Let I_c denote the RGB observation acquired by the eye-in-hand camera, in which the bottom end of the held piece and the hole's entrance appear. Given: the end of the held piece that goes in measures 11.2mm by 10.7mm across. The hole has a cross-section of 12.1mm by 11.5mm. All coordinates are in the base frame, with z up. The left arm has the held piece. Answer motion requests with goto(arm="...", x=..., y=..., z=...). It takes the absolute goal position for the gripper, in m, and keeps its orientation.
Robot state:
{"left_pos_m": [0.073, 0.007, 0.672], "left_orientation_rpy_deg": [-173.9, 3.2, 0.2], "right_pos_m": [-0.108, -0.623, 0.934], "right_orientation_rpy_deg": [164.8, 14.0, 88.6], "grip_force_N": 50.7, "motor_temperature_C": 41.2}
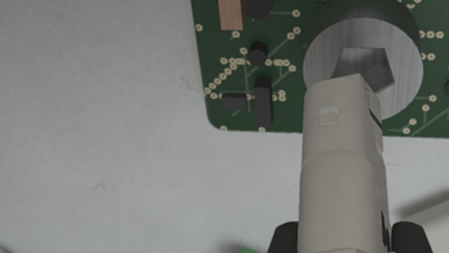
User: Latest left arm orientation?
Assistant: [-173.9, 3.2, 0.2]
